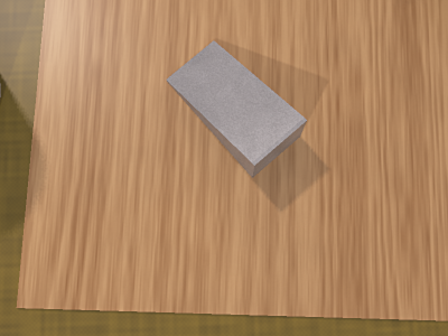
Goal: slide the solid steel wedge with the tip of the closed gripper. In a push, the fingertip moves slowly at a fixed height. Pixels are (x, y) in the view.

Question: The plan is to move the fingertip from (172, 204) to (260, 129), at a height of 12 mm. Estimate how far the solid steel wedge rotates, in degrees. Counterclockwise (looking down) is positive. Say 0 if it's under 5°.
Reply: 25
